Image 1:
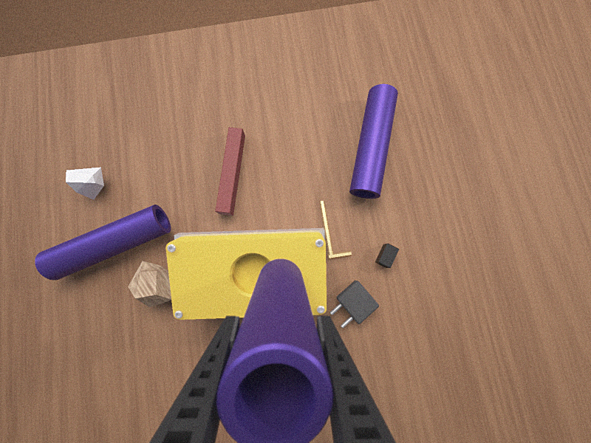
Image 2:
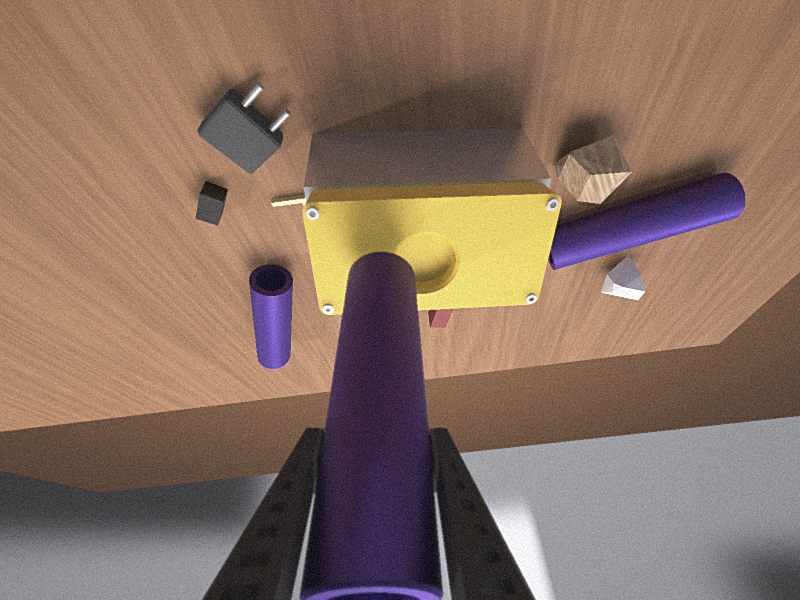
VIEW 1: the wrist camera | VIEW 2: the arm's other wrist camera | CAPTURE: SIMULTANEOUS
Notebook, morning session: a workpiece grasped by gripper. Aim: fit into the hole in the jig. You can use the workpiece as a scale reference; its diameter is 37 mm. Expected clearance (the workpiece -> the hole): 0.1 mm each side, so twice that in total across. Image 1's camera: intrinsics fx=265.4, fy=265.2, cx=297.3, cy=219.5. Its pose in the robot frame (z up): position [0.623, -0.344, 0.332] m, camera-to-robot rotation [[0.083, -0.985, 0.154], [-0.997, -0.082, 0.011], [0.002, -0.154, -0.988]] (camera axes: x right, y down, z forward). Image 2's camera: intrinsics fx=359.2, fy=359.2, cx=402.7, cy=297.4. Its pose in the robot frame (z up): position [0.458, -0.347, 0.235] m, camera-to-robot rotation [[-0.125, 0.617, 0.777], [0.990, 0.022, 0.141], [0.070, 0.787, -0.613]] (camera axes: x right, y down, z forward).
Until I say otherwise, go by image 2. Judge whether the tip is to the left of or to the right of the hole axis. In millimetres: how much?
left, 25.4 mm
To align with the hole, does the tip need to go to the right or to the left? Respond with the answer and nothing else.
right
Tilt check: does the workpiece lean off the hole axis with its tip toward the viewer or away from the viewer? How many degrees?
toward, 5°
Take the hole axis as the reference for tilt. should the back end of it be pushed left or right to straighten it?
right
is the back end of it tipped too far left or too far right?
left
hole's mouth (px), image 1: (252, 275)
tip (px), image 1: (280, 280)
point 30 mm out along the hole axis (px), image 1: (246, 289)
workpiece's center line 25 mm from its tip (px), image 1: (280, 290)
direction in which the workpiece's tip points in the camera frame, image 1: [-0.05, -0.05, 1.00]
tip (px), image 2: (381, 280)
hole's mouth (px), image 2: (424, 264)
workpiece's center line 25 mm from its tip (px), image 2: (380, 310)
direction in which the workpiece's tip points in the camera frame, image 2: [-0.03, -0.64, 0.77]
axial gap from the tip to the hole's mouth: 14.8 mm
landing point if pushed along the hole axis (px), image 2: (381, 266)
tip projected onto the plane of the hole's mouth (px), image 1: (281, 274)
